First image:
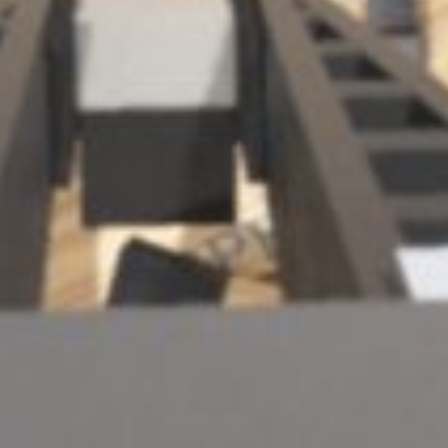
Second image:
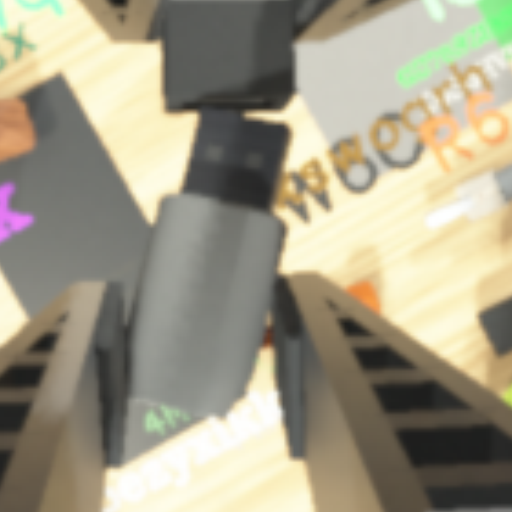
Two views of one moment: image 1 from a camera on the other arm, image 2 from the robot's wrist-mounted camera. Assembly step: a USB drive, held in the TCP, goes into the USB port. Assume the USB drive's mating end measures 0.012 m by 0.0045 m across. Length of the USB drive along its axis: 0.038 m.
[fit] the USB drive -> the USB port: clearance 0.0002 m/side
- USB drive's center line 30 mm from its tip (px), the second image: [191, 346]
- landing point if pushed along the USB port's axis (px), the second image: [246, 94]
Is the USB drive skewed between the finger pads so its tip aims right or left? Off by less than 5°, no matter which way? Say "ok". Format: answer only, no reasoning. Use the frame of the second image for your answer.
right
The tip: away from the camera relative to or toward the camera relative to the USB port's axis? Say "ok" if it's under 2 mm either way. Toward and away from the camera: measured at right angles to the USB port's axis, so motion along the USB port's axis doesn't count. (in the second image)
toward
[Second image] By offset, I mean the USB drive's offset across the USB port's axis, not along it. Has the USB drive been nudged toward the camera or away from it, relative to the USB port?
Toward it
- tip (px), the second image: [247, 119]
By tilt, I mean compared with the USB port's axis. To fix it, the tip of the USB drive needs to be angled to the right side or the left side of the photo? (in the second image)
It needs to be angled to the left side.
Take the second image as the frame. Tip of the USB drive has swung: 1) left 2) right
2
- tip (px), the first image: [176, 258]
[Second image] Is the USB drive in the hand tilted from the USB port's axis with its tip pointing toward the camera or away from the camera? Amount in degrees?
away, 2°
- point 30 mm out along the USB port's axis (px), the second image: [238, 332]
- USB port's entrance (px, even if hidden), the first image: [159, 211]
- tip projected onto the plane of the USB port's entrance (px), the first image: [176, 231]
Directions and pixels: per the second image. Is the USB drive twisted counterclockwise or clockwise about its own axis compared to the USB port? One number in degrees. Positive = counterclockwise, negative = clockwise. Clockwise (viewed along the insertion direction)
18
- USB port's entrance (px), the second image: [228, 105]
